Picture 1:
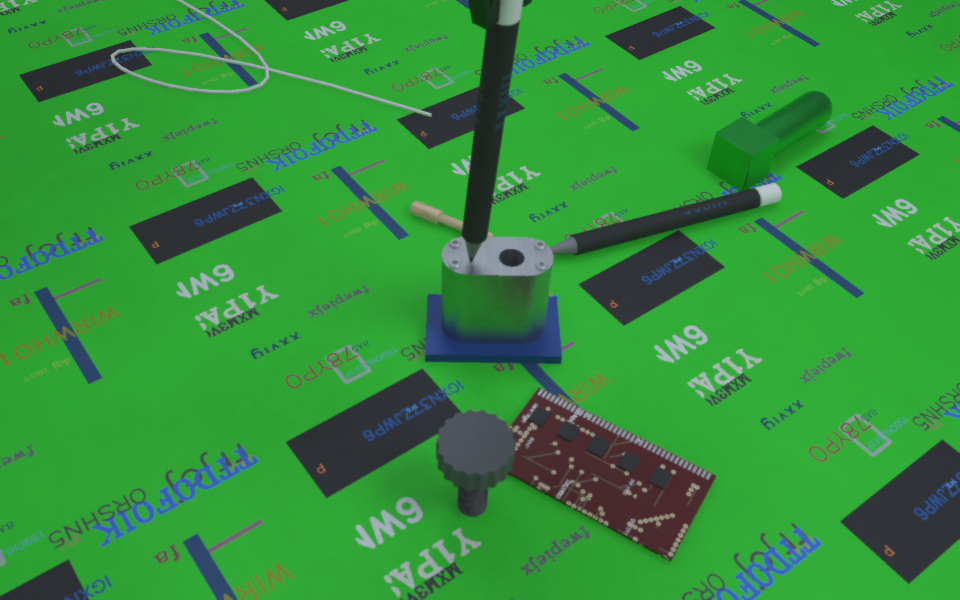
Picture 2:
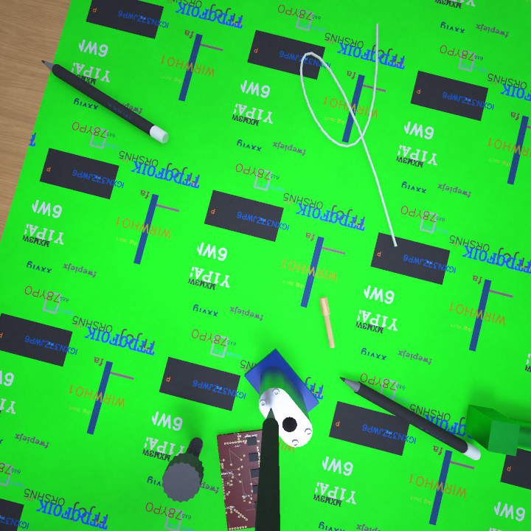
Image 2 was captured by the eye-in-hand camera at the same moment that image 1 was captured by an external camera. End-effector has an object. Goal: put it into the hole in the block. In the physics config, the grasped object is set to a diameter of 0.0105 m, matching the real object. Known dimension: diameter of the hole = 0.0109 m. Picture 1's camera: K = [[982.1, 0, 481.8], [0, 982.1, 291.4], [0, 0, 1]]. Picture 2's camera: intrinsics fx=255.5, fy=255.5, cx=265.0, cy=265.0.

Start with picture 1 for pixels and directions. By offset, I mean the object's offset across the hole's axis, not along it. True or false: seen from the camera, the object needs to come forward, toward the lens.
False
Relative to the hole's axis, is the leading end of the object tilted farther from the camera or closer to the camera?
Farther
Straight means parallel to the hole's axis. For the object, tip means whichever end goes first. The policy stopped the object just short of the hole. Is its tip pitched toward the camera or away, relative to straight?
Its tip is pitched away from the camera.
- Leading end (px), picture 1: (470, 261)
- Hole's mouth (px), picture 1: (511, 257)
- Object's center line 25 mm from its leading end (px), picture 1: (476, 221)
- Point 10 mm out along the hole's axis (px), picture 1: (513, 240)
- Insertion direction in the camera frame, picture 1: [-0.04, 0.69, 0.72]
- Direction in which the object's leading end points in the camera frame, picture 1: [-0.10, 0.61, 0.78]
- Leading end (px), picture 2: (271, 408)
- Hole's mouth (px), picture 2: (289, 424)
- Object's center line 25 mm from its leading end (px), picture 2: (270, 434)
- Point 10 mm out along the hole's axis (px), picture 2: (290, 433)
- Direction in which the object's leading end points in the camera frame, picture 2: [0.04, -0.07, 1.00]
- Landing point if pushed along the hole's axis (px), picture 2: (271, 408)
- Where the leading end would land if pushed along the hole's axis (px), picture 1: (470, 261)
